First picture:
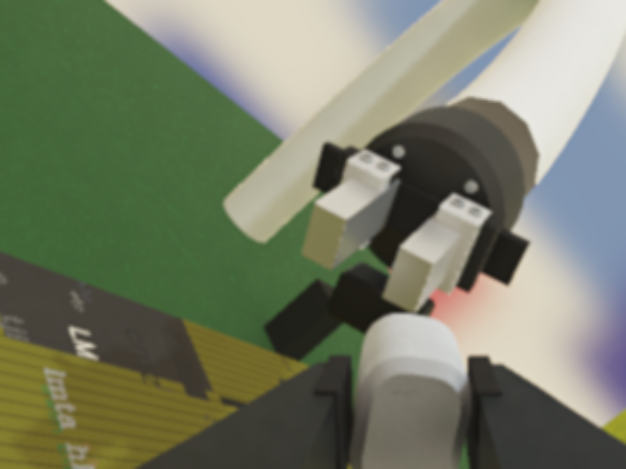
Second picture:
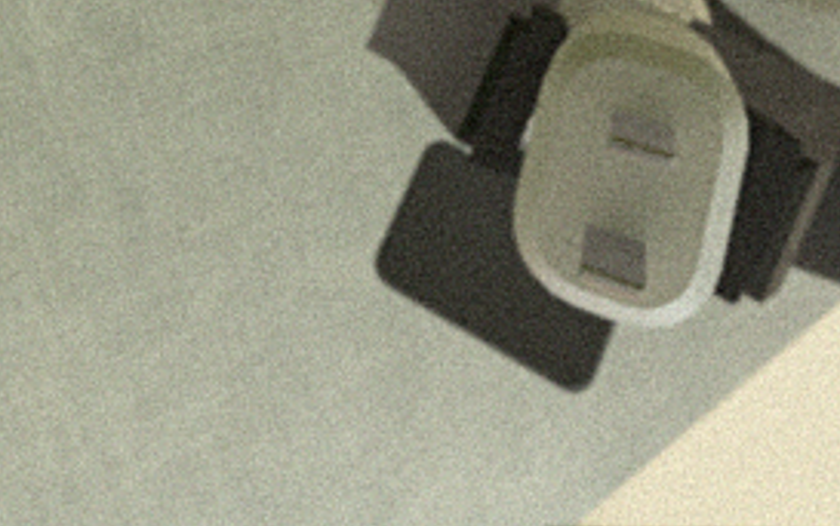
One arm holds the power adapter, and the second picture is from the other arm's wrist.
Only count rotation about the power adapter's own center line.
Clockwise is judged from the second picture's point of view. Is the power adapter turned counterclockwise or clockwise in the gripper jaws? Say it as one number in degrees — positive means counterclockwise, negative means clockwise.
10
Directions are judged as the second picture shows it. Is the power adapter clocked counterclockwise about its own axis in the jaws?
yes
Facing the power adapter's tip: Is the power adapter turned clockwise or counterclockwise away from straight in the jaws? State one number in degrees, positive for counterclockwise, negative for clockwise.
10
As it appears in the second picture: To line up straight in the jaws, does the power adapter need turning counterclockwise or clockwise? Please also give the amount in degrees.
10° clockwise
